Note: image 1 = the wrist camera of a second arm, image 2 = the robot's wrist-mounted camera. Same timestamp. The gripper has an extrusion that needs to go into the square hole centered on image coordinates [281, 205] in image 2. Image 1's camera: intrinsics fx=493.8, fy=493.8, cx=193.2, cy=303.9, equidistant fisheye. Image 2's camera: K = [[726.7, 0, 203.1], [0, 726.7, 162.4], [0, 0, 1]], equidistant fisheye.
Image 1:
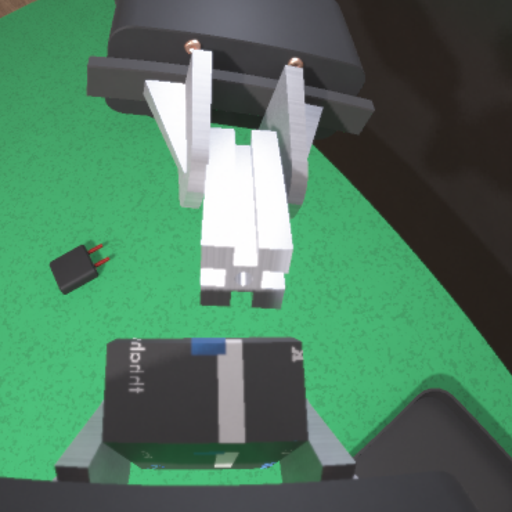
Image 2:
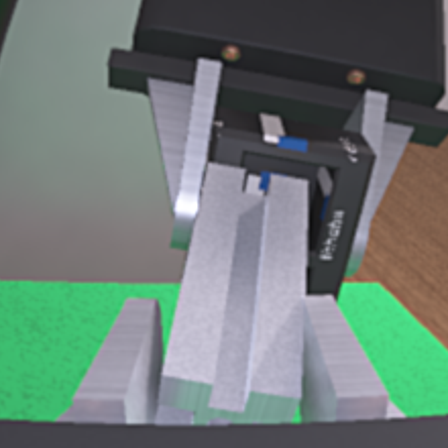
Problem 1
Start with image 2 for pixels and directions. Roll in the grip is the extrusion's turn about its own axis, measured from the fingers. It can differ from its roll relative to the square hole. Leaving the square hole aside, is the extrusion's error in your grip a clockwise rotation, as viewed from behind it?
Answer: Yes
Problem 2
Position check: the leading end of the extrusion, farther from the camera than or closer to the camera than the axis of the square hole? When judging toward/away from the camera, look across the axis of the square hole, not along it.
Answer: Closer
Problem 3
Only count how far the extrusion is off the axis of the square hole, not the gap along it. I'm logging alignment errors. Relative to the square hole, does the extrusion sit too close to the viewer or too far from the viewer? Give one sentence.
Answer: It sits too close to the viewer.
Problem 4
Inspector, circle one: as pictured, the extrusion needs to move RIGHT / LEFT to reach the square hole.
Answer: Right
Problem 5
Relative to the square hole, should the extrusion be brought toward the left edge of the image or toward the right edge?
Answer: It should be brought toward the right edge.
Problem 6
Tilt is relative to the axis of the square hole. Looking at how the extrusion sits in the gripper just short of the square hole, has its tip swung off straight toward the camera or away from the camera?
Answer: Its tip has swung 16° toward the camera.
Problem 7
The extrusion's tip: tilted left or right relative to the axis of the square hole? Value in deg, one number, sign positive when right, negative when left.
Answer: 9
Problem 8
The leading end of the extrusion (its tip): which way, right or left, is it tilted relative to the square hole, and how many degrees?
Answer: Right, 9°
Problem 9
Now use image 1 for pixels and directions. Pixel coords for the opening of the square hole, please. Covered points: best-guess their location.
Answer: (205, 358)
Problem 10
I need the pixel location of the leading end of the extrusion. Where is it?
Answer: (243, 278)
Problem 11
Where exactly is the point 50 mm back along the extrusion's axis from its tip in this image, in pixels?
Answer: (240, 162)
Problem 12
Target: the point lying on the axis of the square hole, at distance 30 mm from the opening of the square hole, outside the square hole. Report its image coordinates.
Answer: (204, 242)
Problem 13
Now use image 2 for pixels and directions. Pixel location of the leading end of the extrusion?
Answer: (249, 210)
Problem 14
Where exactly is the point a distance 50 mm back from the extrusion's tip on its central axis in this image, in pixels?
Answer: (223, 409)
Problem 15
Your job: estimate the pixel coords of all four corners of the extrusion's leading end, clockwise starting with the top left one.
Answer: (208, 162), (308, 180), (287, 255), (195, 238)
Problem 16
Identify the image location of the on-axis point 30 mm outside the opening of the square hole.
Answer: (293, 261)
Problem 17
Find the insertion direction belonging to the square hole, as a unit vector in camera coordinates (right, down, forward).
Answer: [0.03, -0.31, 0.95]
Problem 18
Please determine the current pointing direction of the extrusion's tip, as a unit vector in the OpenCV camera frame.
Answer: [0.13, -0.56, 0.82]
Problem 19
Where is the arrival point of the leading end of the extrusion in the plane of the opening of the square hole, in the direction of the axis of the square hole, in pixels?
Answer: (247, 182)
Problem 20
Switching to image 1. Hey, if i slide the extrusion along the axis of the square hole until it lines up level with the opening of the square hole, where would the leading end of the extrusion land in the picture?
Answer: (247, 352)
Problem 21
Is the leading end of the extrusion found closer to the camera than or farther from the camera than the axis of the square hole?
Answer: Closer
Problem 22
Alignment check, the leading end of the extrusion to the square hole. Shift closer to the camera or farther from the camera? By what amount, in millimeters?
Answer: Farther, 4 mm
